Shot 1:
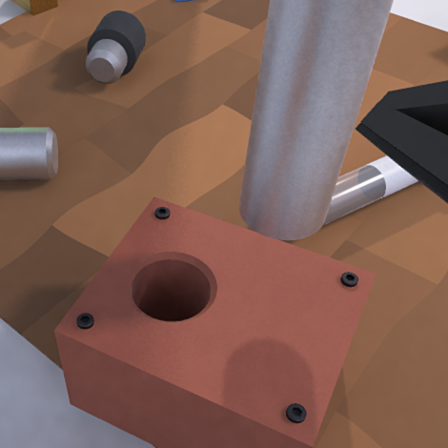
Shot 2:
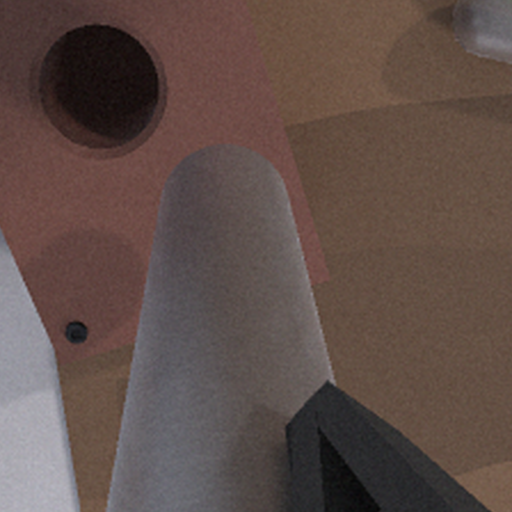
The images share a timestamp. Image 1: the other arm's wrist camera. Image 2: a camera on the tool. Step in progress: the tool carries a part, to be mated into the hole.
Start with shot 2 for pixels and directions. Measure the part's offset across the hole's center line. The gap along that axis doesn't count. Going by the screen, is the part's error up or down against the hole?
The error is down on the screen.
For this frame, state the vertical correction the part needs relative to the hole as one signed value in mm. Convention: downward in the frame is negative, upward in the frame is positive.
+13.8 mm
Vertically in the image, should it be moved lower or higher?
Higher
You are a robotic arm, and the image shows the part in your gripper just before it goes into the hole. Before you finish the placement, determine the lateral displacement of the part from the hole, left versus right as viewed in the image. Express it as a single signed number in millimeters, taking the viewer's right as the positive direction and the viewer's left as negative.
+21.3 mm
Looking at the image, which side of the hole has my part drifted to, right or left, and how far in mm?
Right, 21.3 mm
